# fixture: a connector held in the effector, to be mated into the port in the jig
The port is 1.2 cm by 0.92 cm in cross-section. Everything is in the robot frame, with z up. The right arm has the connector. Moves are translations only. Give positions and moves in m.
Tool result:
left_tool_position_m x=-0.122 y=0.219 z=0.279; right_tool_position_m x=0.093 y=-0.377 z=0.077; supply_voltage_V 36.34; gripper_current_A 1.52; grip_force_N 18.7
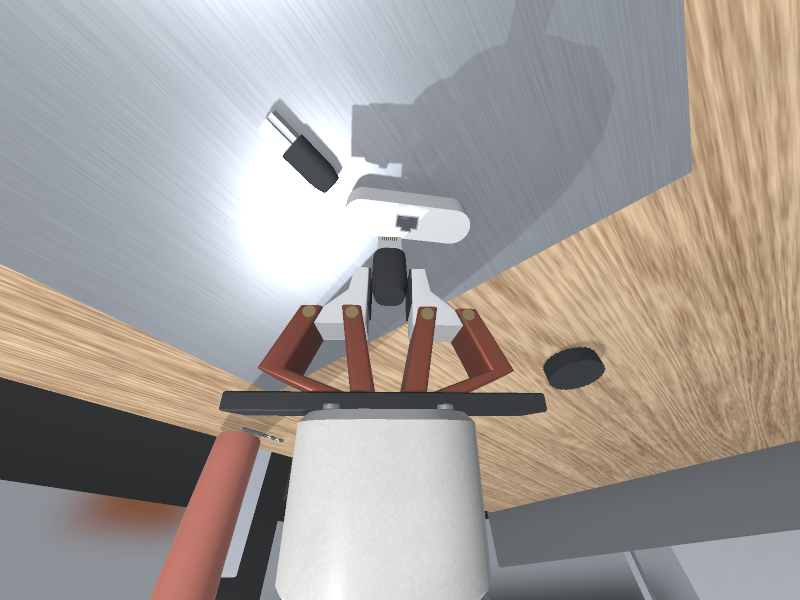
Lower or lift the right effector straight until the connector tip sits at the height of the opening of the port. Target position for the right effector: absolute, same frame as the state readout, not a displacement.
x=0.093 y=-0.377 z=0.050

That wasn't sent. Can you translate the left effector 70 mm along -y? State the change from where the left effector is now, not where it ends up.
x=0.000 y=-0.070 z=0.000

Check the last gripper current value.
1.52 A
